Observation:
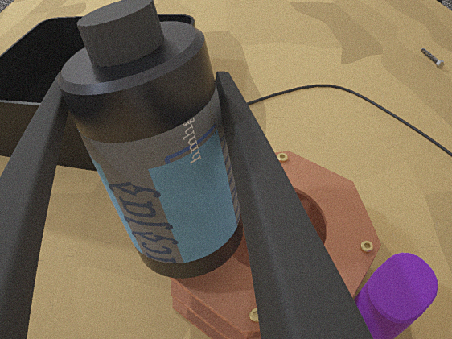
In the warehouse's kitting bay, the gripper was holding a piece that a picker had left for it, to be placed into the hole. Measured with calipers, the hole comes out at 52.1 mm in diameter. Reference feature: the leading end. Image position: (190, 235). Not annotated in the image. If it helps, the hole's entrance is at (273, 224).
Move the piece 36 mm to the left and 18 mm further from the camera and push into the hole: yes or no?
No. That move goes the wrong way. Tilt the piece's top 11° to the right and 3° nearer to the camera, pivoting on its leading end. Shift the piece 36 mm to the right and 18 mm further from the camera. Then guide it straight in.
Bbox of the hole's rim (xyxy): [218, 183, 327, 272]
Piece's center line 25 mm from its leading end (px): (176, 195)
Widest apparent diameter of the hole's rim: 109 px
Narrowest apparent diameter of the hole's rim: 89 px
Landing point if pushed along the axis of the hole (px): (190, 249)
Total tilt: 11°
